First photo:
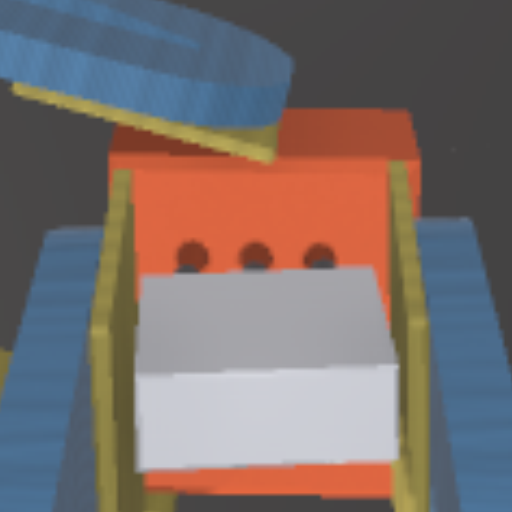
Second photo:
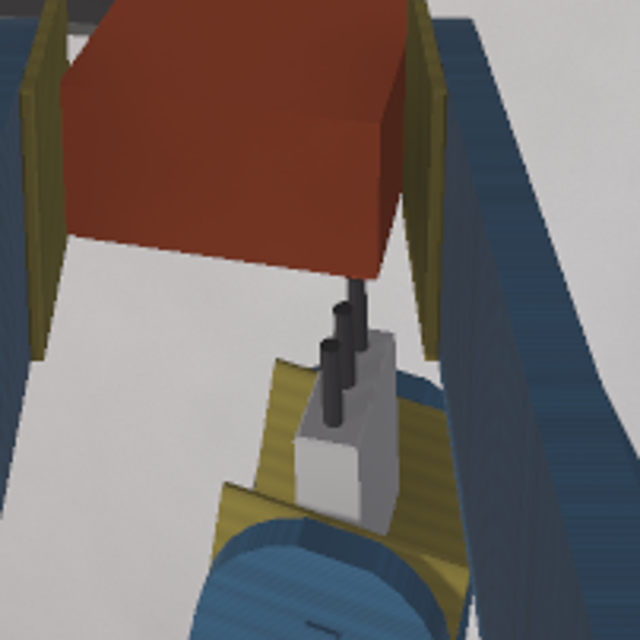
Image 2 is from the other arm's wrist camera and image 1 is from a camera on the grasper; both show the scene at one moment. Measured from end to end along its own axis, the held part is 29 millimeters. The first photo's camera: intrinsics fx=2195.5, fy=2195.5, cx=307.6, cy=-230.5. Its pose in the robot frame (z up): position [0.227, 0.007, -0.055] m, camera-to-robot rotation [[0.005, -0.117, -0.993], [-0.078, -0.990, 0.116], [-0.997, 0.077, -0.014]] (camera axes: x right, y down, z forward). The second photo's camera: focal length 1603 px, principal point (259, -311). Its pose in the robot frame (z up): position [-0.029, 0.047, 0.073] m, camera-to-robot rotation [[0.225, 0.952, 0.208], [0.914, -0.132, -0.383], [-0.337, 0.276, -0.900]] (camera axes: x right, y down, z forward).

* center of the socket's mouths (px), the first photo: (256, 259)
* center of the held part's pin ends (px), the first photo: (255, 274)
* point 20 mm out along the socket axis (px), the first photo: (256, 354)
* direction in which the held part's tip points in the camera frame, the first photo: [-0.05, -0.08, 1.00]
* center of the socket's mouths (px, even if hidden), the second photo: (313, 195)
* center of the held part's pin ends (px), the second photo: (343, 308)
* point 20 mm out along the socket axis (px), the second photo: (313, 374)
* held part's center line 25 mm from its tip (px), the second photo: (351, 516)
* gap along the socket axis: 11.8 mm
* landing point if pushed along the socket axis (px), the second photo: (344, 200)
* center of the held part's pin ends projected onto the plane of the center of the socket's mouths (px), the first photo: (255, 223)
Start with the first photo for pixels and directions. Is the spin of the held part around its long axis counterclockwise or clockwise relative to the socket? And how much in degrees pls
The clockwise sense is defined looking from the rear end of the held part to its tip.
counterclockwise, 2.9°
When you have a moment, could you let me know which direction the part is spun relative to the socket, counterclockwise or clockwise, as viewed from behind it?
Counterclockwise
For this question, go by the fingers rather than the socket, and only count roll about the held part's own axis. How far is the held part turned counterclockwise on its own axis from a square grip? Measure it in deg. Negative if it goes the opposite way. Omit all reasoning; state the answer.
0.1
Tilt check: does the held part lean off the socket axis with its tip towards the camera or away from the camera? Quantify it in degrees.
away, 1.8°
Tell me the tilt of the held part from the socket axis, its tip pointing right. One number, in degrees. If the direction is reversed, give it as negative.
-1.7
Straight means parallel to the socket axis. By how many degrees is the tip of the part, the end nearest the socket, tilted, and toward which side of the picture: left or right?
1.7° to the left
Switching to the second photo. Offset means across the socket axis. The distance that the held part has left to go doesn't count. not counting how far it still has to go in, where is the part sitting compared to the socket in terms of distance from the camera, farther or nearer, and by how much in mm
nearer, 0.7 mm
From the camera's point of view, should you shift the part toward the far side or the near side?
The far side
